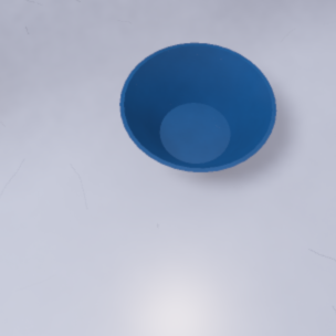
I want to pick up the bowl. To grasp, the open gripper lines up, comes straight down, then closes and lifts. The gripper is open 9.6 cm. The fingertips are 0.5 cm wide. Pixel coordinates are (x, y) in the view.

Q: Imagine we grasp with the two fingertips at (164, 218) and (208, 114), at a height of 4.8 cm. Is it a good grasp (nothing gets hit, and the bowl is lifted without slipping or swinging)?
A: No.
